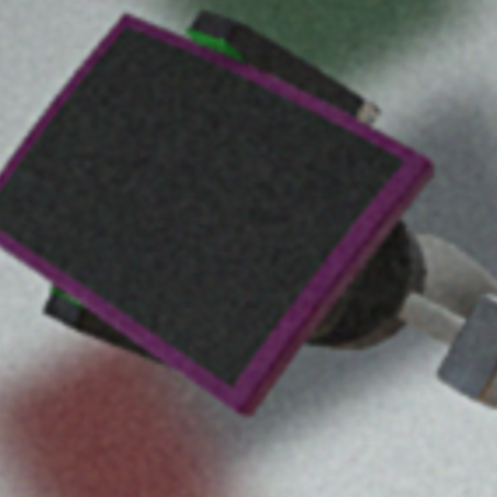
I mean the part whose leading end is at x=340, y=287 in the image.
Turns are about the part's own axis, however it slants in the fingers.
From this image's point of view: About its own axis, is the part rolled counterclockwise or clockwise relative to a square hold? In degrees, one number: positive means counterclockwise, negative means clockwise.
-10.4

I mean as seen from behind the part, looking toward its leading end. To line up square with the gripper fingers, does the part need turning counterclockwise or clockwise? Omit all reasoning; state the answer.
clockwise
